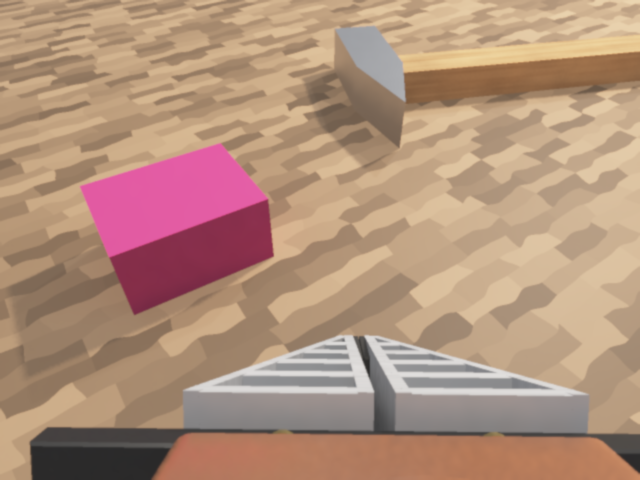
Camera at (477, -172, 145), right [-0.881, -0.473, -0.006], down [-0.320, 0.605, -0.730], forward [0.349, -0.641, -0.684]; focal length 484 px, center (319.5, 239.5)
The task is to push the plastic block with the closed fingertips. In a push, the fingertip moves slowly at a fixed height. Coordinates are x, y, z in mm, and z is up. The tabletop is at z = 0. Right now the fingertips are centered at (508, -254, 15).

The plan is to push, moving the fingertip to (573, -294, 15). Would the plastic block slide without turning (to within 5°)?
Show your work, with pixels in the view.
The push goes from (358, 354) to (256, 217).
In the view, it goes mostly up.
The center of mass is at (180, 222).
The push's line passes right of the center of mass.
Pushing up, right of the center of mass, turns it counterclockwise.
Answer: No
